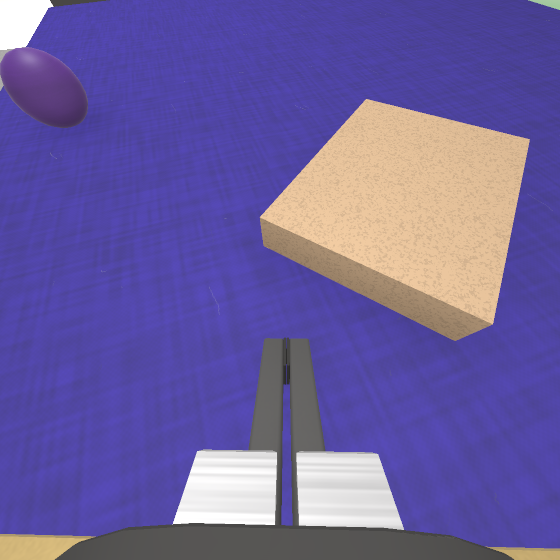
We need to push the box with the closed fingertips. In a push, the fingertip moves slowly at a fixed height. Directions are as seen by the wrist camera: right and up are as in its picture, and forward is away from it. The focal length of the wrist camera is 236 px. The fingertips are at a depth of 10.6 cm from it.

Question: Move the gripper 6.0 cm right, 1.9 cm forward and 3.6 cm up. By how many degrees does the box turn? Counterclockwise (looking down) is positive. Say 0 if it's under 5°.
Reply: 10

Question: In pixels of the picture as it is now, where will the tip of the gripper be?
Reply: (399, 268)

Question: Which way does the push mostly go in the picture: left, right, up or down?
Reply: right

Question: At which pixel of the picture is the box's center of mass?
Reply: (400, 191)

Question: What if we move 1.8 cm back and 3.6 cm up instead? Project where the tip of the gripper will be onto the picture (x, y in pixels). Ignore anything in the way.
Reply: (287, 262)

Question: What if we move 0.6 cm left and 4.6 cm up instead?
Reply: (272, 242)
